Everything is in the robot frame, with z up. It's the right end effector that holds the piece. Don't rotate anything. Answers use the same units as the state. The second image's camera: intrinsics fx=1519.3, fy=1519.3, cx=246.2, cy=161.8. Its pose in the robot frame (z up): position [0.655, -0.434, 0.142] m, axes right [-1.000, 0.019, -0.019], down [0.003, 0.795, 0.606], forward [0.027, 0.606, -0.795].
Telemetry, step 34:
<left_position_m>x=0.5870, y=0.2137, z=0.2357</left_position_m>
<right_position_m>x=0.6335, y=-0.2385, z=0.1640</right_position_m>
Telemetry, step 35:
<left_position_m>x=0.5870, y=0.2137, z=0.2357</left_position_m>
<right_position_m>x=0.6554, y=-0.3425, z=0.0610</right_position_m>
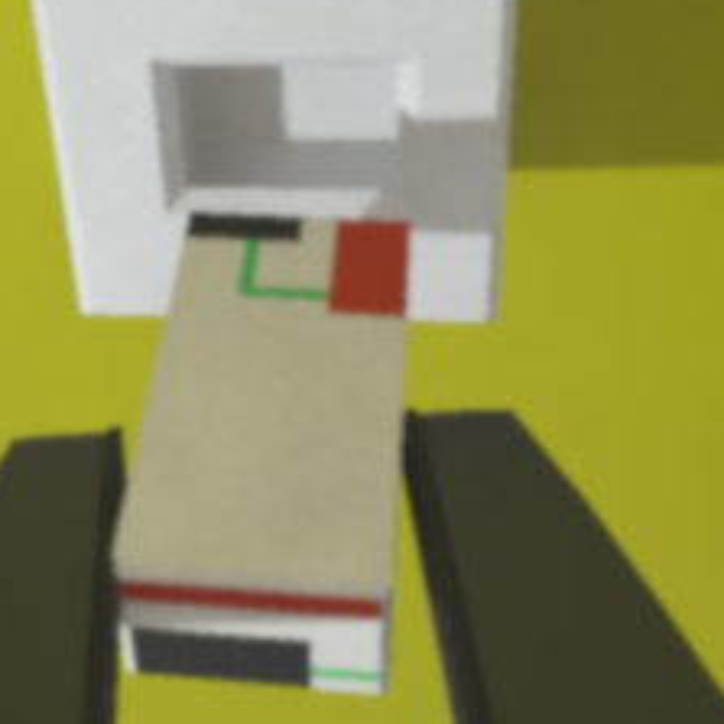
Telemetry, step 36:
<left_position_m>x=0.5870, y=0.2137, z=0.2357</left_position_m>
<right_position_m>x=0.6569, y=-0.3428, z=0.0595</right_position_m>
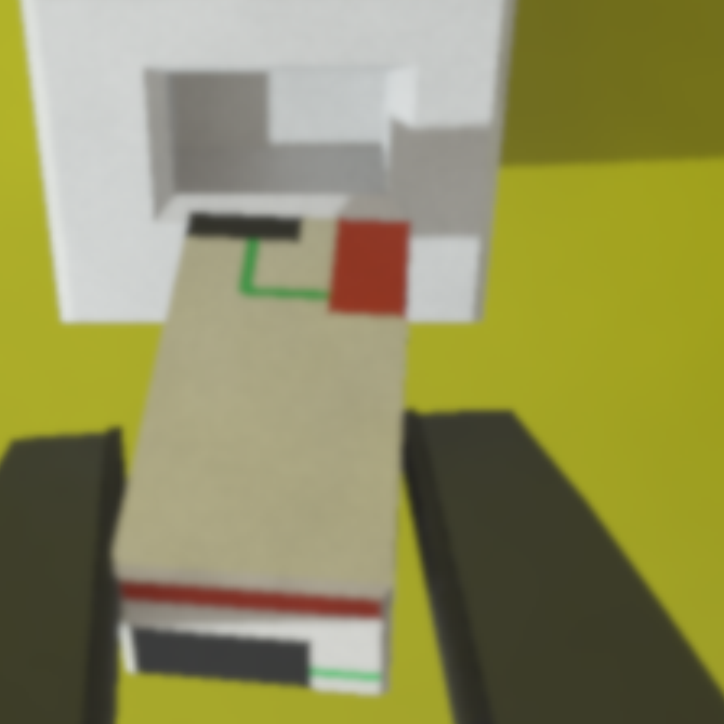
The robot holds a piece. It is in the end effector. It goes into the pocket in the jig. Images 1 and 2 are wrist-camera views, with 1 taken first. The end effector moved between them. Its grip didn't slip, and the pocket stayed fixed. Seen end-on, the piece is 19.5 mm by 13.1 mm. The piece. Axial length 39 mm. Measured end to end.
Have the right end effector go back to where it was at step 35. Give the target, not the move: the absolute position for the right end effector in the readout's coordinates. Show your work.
Now at x=0.6569, y=-0.3428, z=0.0595
Move by x=-0.0015, y=0.0003, z=0.0015
x: 0.6569 - 0.0015 = 0.6554
y: -0.3428 + 0.0003 = -0.3425
z: 0.0595 + 0.0015 = 0.0610
Answer: x=0.6554, y=-0.3425, z=0.0610
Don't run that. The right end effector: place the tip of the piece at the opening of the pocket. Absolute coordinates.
x=0.6588, y=-0.3482, z=0.0488
